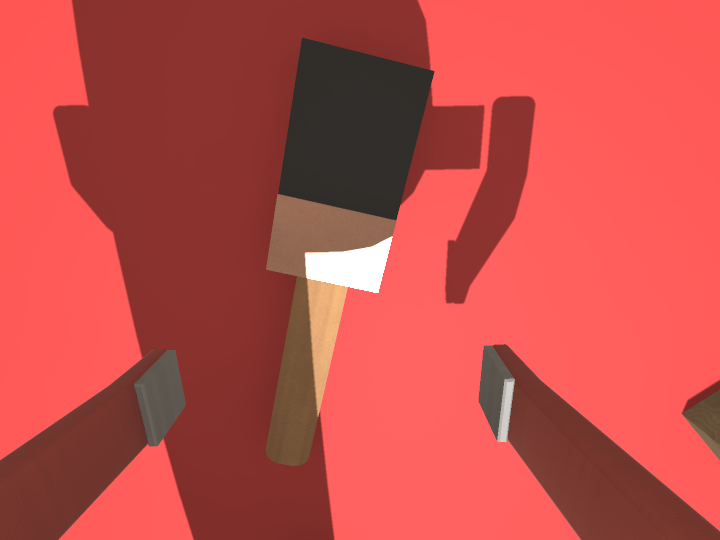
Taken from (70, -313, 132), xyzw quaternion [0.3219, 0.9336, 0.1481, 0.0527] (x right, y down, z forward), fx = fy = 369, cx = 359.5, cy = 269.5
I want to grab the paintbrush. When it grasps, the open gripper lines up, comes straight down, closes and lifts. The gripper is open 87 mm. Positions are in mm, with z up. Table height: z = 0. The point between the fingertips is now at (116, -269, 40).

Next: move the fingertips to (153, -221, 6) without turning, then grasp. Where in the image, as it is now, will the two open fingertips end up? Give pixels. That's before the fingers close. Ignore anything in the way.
(240, 450) and (441, 448)

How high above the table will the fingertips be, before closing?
6 mm

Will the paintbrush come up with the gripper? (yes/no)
yes

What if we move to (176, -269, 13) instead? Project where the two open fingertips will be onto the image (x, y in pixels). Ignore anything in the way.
(108, 417) and (329, 414)

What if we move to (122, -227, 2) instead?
(286, 399) and (494, 397)

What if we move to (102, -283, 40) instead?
(180, 316) and (497, 311)

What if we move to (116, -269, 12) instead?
(217, 332) and (456, 328)

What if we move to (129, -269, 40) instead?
(151, 400) and (443, 396)
